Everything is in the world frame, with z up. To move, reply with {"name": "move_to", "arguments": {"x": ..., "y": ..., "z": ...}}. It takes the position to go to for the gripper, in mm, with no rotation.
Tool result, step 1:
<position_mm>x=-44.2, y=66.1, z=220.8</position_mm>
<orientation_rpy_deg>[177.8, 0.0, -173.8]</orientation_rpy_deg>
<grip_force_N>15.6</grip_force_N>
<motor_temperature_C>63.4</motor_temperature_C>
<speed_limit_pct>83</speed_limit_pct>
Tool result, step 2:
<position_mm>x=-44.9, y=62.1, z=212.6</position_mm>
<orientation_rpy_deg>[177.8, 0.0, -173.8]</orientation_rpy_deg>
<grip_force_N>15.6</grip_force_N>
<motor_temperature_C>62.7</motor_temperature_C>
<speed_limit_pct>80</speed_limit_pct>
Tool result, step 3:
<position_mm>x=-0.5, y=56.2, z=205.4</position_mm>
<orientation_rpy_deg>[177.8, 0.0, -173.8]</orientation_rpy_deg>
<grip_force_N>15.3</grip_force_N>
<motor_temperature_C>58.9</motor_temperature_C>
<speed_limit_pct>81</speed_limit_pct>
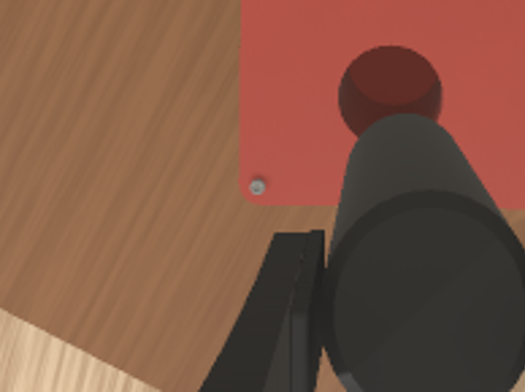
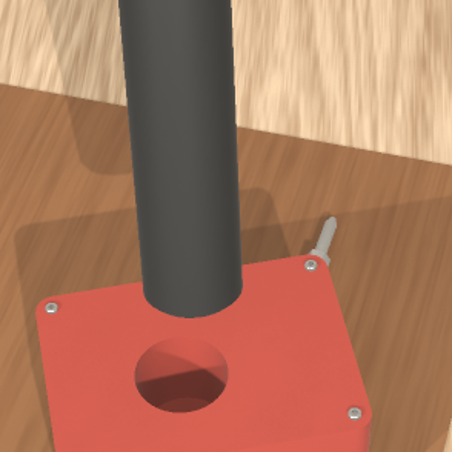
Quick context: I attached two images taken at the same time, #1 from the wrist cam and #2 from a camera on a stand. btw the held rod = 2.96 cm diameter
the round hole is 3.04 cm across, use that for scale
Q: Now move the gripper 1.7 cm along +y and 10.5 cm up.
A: {"name": "move_to", "arguments": {"x": -0.5, "y": 73.2, "z": 310.4}}
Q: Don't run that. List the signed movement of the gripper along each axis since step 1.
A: x=43.7, y=-9.9, z=-15.4
